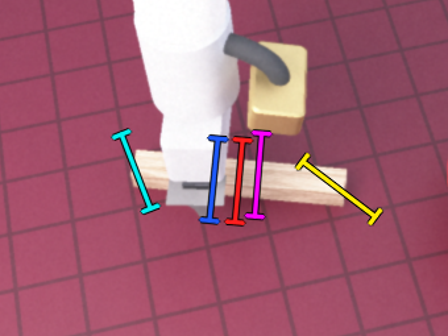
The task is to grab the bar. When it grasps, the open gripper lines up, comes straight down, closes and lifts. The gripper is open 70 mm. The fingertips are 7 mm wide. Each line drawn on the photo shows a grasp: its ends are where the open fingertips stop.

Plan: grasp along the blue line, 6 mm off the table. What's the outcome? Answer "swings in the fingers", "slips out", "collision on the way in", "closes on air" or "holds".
holds
